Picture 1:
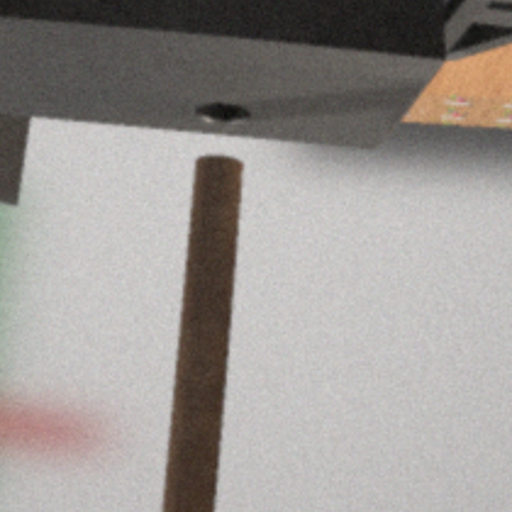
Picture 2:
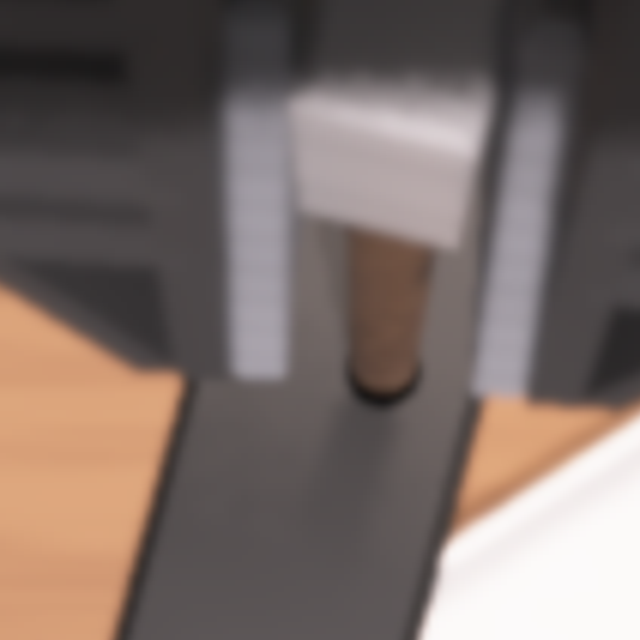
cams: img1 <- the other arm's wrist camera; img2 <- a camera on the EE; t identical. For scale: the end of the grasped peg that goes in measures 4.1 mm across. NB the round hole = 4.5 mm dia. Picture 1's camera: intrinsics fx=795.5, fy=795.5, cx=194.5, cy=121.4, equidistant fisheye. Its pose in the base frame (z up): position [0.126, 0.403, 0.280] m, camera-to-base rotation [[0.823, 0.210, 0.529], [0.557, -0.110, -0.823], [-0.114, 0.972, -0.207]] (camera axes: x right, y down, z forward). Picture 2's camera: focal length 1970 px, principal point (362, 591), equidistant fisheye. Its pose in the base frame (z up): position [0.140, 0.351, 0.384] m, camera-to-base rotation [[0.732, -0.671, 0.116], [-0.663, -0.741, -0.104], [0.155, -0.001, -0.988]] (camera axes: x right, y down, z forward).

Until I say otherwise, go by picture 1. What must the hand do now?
It's lined up and straight, so push it straight in.
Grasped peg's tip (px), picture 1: (219, 162)
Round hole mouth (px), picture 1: (223, 113)
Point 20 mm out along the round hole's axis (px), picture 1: (204, 344)
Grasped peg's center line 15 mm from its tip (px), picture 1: (204, 338)
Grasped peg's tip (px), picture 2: (384, 356)
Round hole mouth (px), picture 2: (382, 370)
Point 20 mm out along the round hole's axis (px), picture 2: (389, 301)
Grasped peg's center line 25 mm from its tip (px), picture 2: (390, 260)
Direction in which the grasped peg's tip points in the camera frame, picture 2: [0.00, 0.06, 1.00]
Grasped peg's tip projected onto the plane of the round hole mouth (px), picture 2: (382, 369)
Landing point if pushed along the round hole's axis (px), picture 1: (223, 113)
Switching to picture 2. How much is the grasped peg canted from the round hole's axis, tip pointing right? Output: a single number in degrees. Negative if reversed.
0
